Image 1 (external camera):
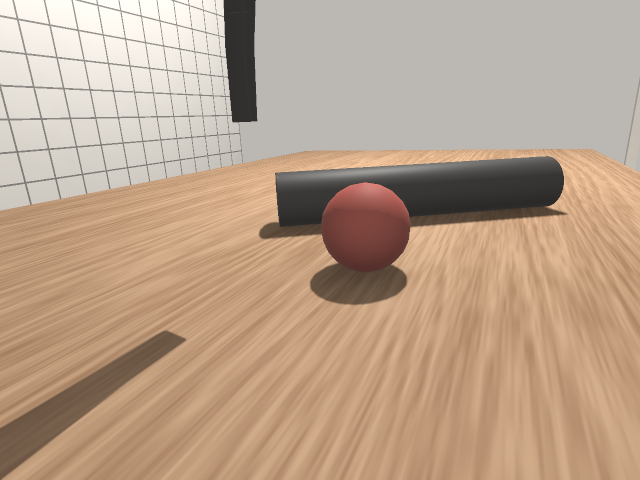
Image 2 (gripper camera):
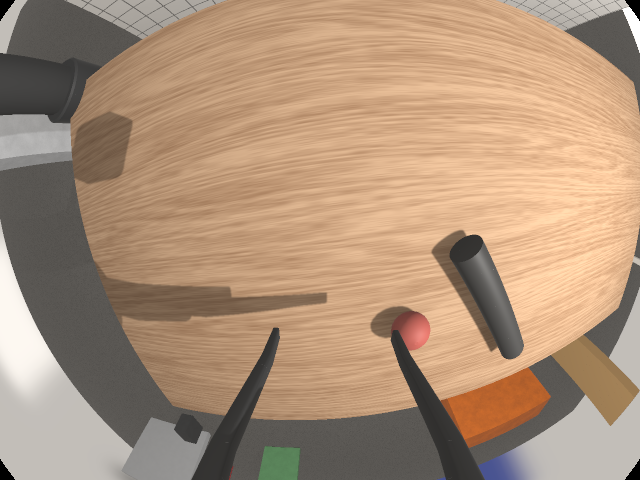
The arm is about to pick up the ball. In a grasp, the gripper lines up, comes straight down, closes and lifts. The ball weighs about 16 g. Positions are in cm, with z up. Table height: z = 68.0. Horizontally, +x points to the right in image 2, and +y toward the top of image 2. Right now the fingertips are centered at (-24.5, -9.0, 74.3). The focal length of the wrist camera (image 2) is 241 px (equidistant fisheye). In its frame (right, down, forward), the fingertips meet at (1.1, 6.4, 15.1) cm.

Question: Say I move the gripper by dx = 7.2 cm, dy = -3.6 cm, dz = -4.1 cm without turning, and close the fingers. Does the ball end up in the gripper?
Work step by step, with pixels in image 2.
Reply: Open fingertips: (371, 336) and (447, 331)
Their height above the table: 2.2 cm
Way in: clear.
The fingers overlap it by 1.5 cm from their tips.
Width at the pads: 3.5 cm
Once gripped, the pads press on it about 10° from head-on.
Weight: about 16 g
Center of mass: (410, 330), 0.2 cm horizontally from the middle of where it's gripped
The pads can hold that.
Answer: Yes.

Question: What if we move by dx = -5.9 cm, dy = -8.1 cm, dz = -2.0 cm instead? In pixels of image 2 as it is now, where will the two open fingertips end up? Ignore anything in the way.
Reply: (231, 378) and (309, 387)

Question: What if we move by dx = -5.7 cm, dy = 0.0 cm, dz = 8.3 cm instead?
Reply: (143, 414) and (293, 453)

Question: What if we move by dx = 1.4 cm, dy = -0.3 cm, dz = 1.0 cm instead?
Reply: (298, 347) and (413, 346)
